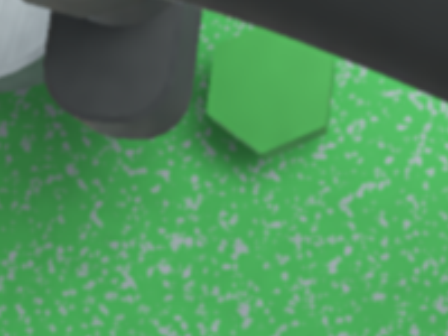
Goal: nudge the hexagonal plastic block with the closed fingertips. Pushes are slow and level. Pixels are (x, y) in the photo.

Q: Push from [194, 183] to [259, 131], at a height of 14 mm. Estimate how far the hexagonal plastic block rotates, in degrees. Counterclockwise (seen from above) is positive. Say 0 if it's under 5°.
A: 23

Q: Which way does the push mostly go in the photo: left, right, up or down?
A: right
